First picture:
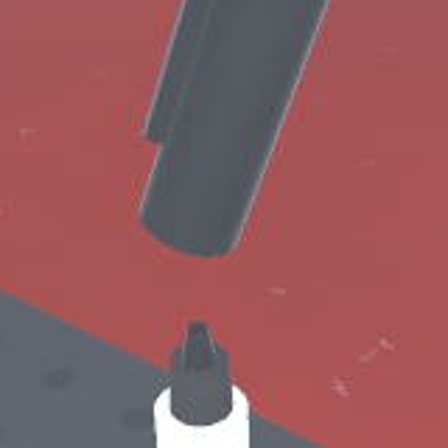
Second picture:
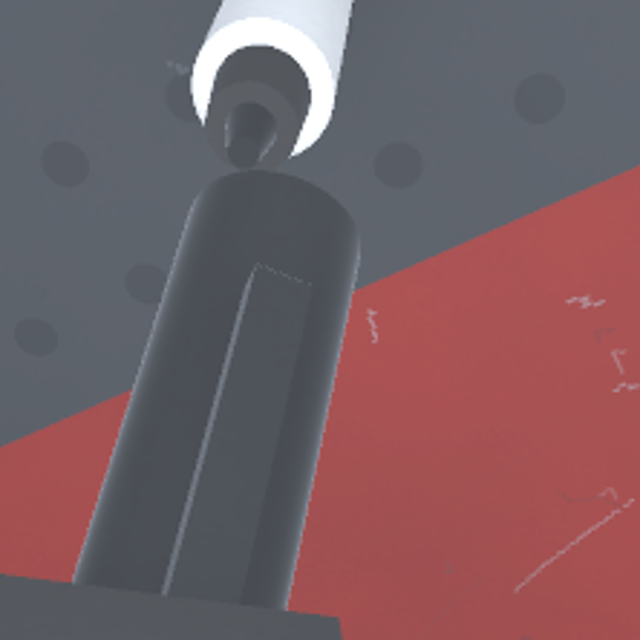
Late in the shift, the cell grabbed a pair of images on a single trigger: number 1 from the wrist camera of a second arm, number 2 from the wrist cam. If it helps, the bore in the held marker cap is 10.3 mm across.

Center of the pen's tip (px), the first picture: [197, 328]
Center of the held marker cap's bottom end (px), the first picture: [187, 227]
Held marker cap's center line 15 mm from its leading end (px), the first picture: [224, 121]
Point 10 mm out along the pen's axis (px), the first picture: [194, 264]
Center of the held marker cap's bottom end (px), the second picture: [275, 235]
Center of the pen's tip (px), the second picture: [243, 153]
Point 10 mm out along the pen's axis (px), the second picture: [227, 206]
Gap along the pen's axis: 12.7 mm
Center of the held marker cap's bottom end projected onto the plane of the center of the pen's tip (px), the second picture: [291, 165]
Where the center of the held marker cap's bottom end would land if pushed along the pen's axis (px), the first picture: [192, 309]
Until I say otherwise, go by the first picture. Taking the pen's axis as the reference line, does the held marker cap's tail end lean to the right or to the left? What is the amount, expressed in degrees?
19° right
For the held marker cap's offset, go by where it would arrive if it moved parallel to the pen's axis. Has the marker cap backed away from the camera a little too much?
Yes
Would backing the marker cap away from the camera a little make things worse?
Yes
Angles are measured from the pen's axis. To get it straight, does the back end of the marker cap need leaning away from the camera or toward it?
Toward the camera
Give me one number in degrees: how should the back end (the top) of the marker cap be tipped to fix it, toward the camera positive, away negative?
+2°
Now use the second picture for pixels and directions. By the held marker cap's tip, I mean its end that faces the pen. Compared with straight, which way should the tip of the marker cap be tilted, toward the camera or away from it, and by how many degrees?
Away from the camera, 19°
